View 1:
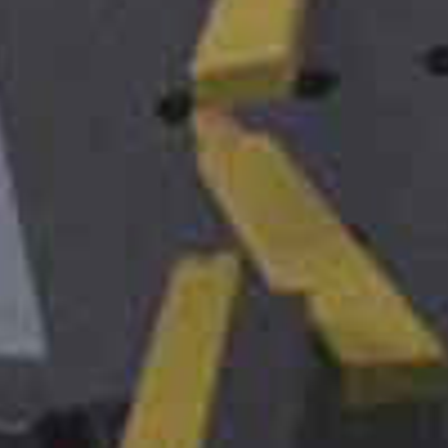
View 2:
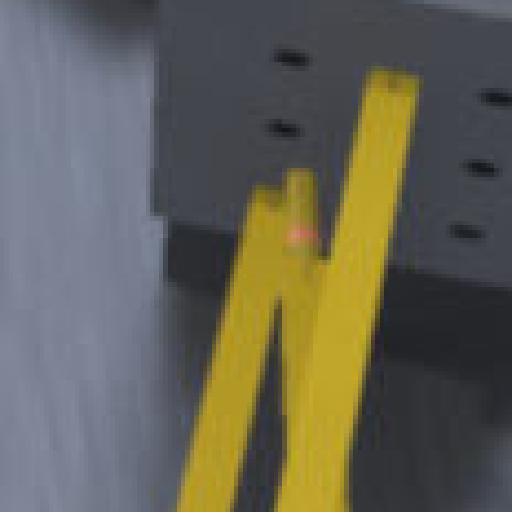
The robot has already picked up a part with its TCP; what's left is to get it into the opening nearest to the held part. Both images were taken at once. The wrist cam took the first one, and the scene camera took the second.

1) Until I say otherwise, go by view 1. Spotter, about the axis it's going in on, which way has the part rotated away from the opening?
Clockwise
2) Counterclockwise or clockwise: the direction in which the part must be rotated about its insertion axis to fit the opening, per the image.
counterclockwise
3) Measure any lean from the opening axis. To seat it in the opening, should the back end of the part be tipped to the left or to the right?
left
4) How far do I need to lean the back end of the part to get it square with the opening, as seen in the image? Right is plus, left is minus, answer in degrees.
-12°
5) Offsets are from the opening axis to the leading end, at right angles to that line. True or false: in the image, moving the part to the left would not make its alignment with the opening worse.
True
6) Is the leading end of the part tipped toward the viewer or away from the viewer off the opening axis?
Away
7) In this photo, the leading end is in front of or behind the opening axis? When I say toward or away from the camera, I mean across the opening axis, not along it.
In front
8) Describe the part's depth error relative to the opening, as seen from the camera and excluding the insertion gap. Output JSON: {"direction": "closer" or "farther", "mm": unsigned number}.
{"direction": "closer", "mm": 2}
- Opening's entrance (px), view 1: (179,108)
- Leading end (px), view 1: (210,118)
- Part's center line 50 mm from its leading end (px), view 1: (331,290)
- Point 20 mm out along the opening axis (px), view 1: (156,173)
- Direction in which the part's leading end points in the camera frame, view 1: [-0.22, -0.11, 0.97]
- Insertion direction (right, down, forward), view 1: [0.01, -0.15, 0.99]
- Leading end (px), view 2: (301,175)
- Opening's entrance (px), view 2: (284,129)
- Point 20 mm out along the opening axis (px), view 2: (249,276)
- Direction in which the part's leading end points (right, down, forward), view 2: [-0.01, -0.81, 0.59]
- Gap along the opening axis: 6 mm
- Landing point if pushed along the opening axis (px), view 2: (311,134)
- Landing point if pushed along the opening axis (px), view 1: (216,100)
